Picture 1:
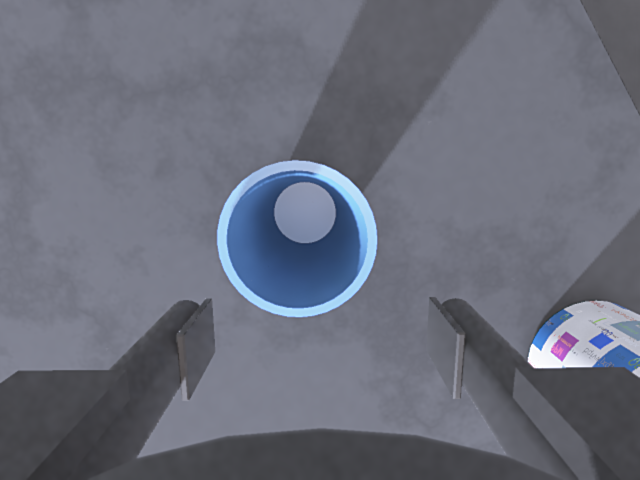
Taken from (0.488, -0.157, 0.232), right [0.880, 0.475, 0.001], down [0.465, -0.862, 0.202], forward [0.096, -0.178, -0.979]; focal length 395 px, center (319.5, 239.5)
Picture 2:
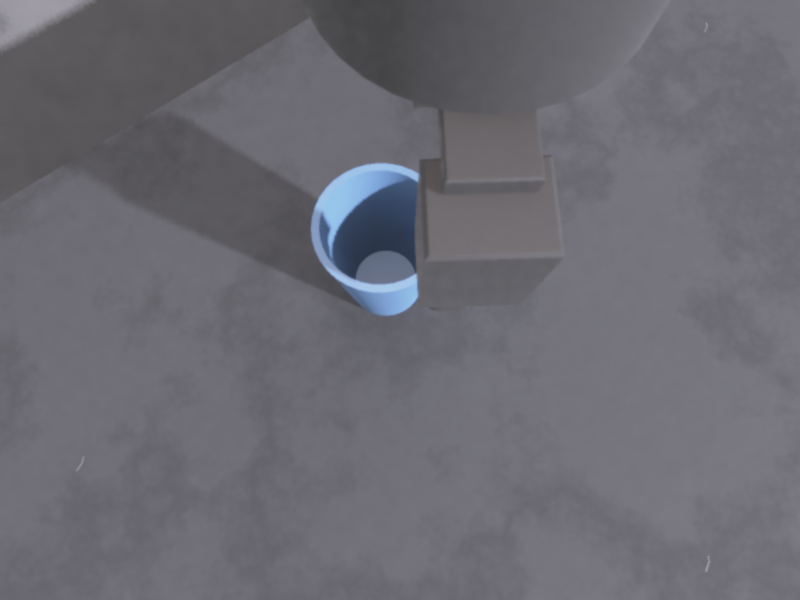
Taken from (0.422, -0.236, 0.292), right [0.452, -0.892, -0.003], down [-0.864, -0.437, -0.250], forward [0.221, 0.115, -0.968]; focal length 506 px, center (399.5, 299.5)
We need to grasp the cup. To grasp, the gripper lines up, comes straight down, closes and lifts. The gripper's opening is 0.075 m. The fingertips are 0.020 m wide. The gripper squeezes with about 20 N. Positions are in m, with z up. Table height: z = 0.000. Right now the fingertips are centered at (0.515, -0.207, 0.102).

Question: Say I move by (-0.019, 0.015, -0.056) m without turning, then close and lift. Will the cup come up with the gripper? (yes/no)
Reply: yes
